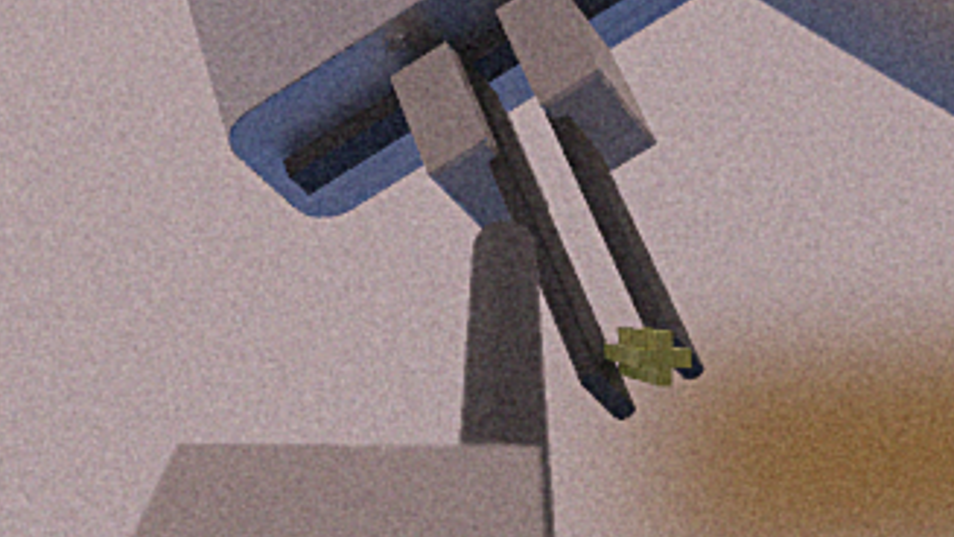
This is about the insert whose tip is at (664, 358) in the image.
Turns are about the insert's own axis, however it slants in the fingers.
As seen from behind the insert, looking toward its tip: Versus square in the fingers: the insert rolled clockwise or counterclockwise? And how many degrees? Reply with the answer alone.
31° counterclockwise

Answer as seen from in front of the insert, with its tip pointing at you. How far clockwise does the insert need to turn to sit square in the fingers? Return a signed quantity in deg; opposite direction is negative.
-31

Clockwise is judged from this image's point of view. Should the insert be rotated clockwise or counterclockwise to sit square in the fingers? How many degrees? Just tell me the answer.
31° counterclockwise
